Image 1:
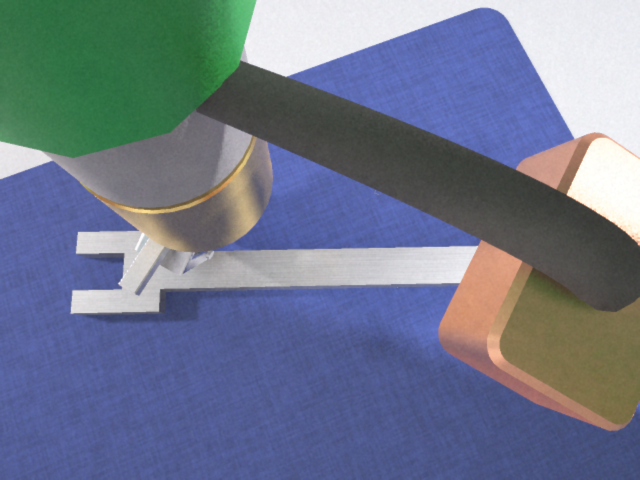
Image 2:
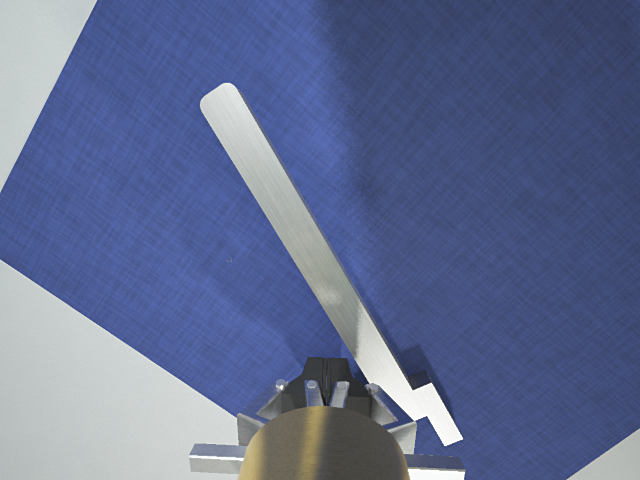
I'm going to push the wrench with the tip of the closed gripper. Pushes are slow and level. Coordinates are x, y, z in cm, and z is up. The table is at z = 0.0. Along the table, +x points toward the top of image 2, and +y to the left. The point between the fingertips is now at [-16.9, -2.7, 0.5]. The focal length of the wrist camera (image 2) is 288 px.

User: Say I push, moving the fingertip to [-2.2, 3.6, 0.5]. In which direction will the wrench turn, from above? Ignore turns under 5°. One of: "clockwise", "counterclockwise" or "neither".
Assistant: neither
